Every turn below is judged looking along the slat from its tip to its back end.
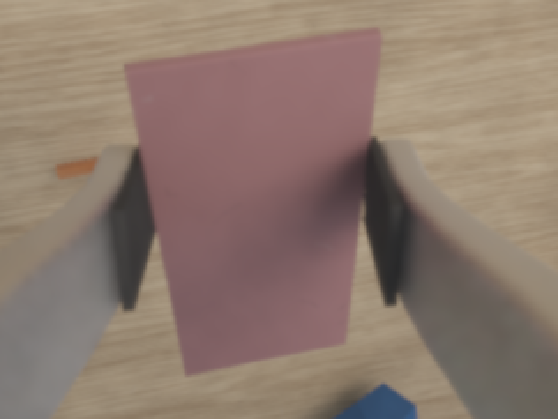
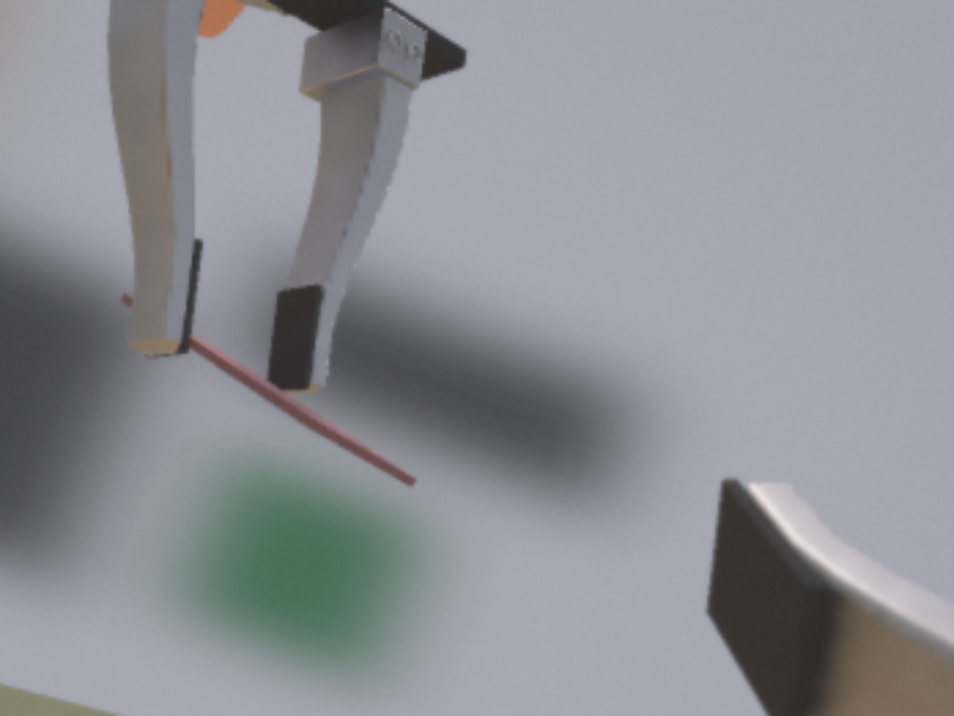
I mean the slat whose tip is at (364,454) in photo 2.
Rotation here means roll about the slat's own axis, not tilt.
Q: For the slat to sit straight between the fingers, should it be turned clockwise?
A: no
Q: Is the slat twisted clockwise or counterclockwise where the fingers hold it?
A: clockwise
